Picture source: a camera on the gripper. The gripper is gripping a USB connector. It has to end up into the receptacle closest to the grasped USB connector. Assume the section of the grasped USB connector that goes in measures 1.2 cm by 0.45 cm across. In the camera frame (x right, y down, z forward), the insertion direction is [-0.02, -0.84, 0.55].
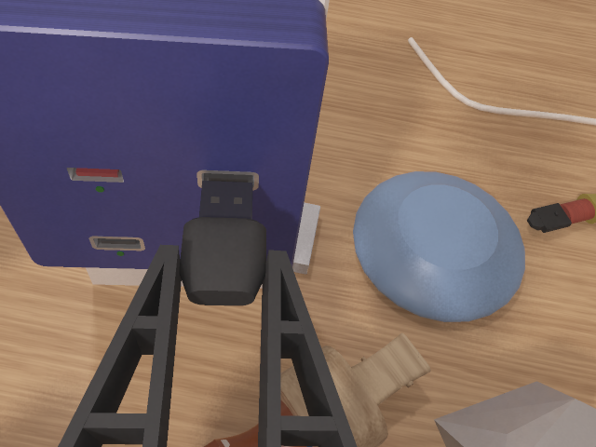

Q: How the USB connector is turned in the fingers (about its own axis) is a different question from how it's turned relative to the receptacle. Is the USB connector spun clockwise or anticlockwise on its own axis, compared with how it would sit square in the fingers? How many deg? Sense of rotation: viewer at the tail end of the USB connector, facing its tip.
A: 2 degrees anticlockwise
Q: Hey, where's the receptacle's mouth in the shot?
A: (228, 180)
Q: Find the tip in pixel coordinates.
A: (227, 186)
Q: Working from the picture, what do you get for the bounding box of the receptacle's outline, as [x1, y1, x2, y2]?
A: [201, 172, 254, 187]
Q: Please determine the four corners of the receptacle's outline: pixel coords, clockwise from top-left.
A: (201, 172), (254, 175), (253, 187), (202, 185)
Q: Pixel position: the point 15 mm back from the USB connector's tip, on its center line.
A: (224, 239)
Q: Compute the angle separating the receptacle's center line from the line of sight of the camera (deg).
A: 53
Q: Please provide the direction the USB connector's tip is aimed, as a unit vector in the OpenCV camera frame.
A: [-0.02, -0.84, 0.55]
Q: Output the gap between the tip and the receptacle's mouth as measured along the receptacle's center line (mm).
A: 1.9
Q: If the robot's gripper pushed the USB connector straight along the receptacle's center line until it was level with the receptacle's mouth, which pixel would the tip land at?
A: (228, 180)
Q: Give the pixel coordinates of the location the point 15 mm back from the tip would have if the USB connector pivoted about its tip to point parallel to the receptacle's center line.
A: (224, 239)
